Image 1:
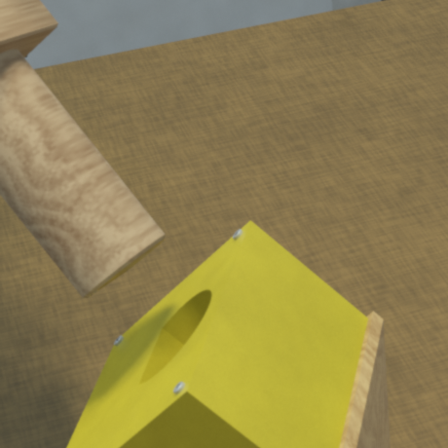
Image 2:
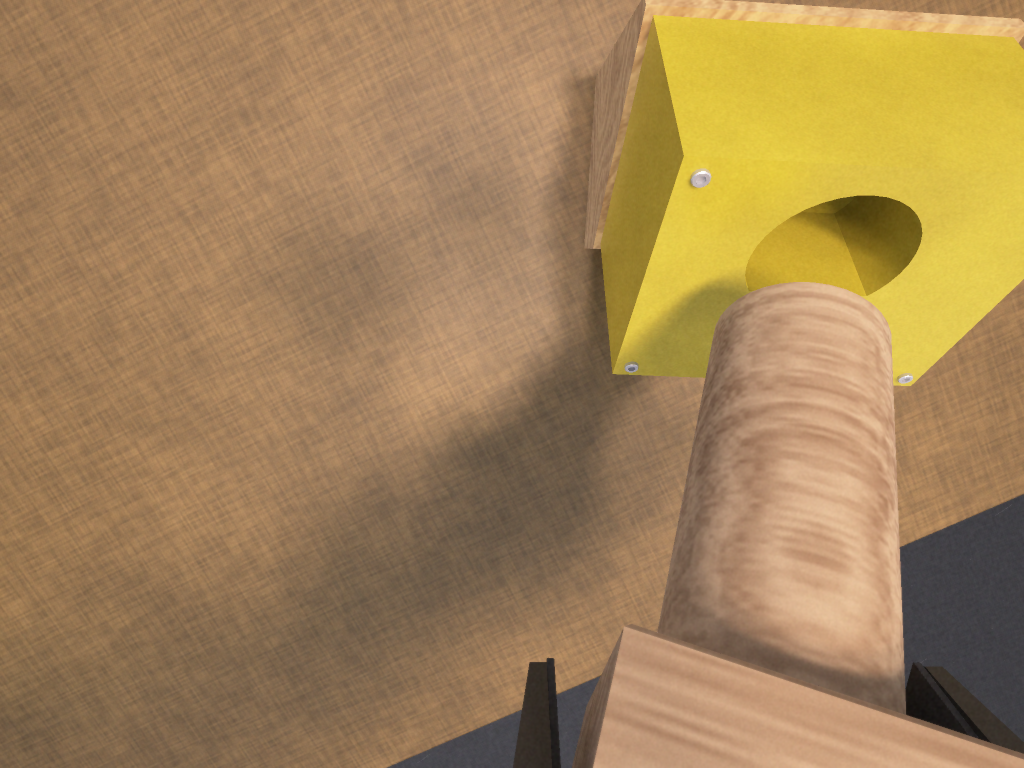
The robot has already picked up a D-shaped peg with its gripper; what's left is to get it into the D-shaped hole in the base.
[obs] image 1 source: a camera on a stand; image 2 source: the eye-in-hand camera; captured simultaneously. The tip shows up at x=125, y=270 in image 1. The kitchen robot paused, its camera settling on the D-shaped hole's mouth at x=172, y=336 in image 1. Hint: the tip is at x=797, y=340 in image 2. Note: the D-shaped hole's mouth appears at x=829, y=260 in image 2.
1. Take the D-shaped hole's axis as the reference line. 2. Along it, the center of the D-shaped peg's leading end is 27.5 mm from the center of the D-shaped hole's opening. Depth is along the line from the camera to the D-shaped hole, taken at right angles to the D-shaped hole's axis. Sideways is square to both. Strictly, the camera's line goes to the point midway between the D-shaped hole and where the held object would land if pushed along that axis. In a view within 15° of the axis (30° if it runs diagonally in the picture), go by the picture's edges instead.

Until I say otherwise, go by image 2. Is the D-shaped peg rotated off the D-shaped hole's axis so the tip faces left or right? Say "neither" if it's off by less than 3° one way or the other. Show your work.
Tip at x=797, y=340
50 mm back along its center line: x=783, y=515
If it were straight, that would be at x=855, y=533
The difference has a component of 60.1 px left
At about 5.28 px/mm, that's 60.1 / 5.28 = 11.4 mm
Its back end leans asin(11.4 / 50) = 13° that way, so its tip points right
=> right
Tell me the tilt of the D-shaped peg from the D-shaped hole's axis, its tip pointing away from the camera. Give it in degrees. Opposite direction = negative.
13
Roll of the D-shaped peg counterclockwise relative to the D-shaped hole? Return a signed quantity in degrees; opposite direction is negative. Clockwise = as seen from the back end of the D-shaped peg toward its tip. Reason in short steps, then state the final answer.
Across its tip, its midline runs from x=721, y=322 to x=877, y=358
Matched to the D-shaped hole, that would run from x=723, y=319 to x=874, y=361
So it's rolled about 4° counterclockwise
=> 4
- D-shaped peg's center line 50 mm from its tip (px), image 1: x=42, y=166
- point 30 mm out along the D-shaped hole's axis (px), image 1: x=110, y=287
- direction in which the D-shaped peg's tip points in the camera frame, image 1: [0.62, 0.78, 0.03]
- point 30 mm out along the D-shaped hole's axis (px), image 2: x=862, y=348
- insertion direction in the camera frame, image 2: [0.01, -0.83, 0.55]
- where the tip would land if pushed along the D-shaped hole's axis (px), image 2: x=773, y=260
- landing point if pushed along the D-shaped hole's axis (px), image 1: x=180, y=314
